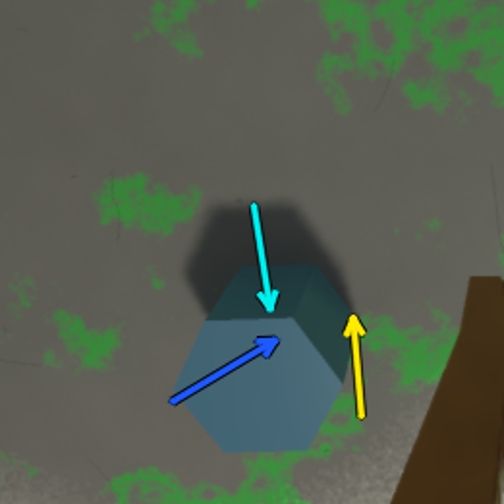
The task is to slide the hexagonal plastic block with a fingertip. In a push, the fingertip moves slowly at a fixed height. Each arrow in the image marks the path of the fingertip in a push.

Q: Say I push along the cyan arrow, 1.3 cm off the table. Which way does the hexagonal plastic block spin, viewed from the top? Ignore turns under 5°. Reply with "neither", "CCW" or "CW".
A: neither
